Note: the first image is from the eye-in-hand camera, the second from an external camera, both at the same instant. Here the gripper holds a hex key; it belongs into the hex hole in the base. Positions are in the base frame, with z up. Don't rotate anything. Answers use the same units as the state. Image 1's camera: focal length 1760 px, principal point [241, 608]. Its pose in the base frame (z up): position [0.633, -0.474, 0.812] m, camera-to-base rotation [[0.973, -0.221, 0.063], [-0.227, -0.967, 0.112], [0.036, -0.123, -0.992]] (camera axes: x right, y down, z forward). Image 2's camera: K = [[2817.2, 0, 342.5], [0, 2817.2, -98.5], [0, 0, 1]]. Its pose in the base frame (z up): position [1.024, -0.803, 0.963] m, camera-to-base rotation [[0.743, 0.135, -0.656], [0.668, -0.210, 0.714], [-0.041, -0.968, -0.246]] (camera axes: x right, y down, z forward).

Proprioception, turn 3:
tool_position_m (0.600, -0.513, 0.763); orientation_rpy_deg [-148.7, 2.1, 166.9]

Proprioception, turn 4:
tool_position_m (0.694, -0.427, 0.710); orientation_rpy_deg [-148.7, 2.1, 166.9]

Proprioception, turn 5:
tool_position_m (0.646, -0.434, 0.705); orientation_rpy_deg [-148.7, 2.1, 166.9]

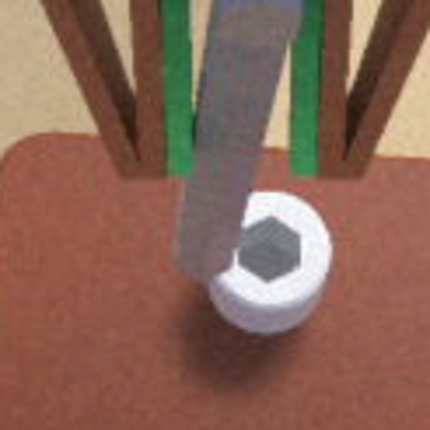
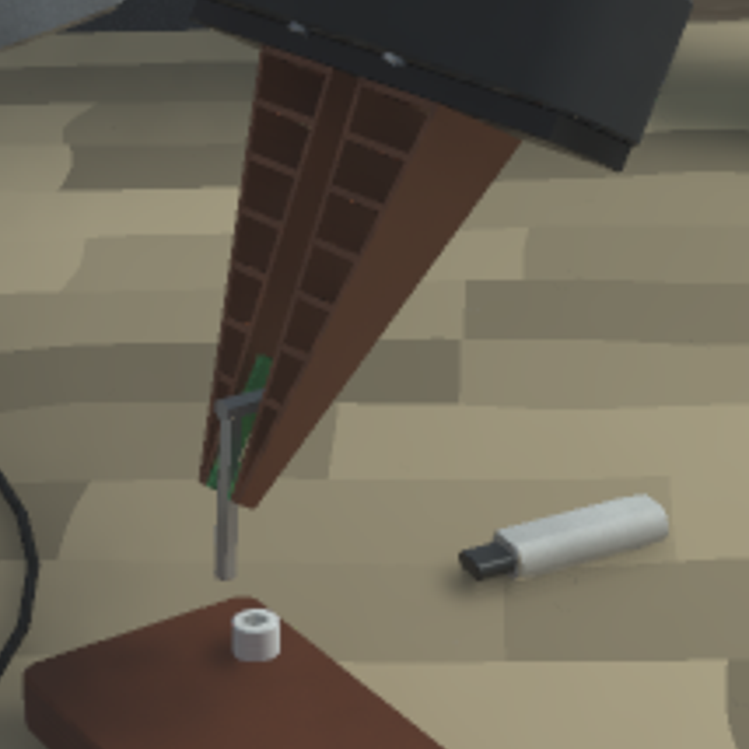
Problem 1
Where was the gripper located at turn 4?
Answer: (0.694, -0.427, 0.710)
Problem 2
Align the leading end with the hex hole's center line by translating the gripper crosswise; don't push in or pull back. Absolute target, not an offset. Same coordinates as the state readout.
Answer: (0.652, -0.432, 0.705)
